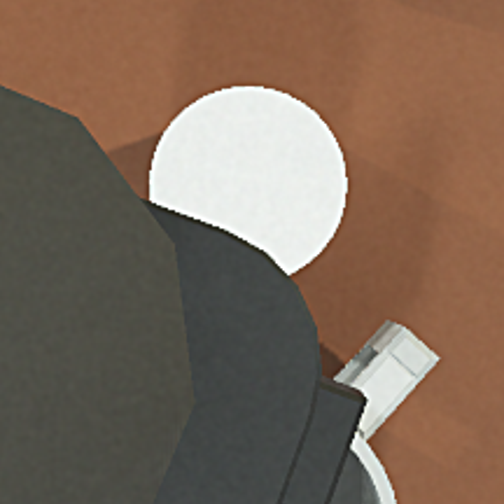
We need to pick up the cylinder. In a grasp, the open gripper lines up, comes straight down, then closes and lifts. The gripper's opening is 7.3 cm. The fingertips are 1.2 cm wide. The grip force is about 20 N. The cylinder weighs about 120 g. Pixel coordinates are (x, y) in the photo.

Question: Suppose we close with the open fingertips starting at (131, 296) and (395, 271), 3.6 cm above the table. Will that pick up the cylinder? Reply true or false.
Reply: false
